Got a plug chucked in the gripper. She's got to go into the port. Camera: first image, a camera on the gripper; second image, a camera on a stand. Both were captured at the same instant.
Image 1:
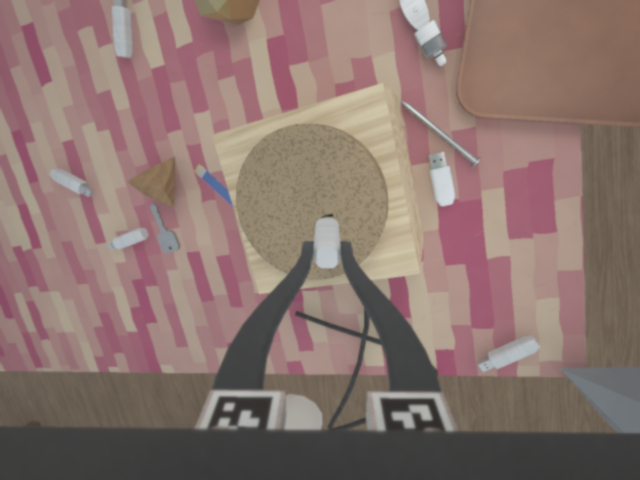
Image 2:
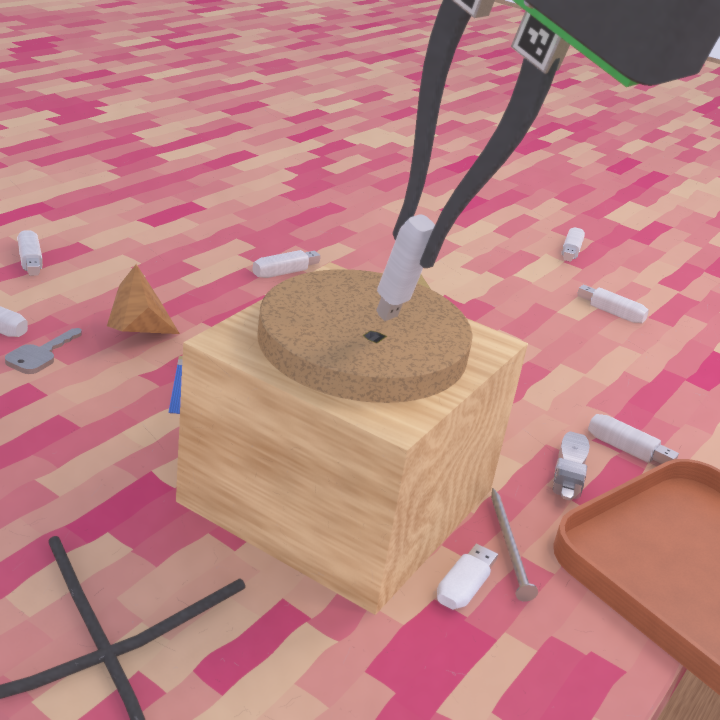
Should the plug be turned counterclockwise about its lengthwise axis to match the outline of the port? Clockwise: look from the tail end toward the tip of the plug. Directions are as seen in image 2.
yes
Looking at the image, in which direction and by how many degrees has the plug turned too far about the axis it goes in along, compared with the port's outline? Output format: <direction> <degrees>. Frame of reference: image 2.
clockwise 14.8
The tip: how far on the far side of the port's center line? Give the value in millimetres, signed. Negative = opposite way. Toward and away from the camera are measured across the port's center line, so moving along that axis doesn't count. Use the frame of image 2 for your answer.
-0.2
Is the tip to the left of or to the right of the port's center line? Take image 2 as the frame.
right
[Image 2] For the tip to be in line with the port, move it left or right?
left
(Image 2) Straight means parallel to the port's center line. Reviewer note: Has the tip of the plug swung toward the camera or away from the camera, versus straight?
The tip has swung 12.8° away from the camera.
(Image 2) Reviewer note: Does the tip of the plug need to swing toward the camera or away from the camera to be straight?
The tip needs to swing 12.8° toward the camera.
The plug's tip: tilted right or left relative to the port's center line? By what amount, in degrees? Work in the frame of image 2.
9.3 deg left
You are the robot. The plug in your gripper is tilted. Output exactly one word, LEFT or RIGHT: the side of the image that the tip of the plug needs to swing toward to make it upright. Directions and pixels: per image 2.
RIGHT
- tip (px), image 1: (327, 223)
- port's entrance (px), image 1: (328, 221)
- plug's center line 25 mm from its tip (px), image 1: (327, 237)
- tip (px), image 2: (385, 313)
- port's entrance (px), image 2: (374, 336)
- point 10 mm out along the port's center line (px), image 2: (377, 317)
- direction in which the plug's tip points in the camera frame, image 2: [-0.26, 0.68, 0.69]
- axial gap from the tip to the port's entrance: 12.5 mm
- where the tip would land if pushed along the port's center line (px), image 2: (381, 337)
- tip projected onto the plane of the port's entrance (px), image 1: (332, 218)
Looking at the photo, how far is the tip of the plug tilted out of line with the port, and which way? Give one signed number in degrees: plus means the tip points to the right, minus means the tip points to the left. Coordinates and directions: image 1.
-15.4°
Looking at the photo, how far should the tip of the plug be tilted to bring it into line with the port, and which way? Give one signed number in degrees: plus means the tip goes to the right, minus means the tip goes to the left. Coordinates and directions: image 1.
15.4°
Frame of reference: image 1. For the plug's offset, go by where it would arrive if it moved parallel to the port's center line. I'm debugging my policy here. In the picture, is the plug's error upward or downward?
Upward
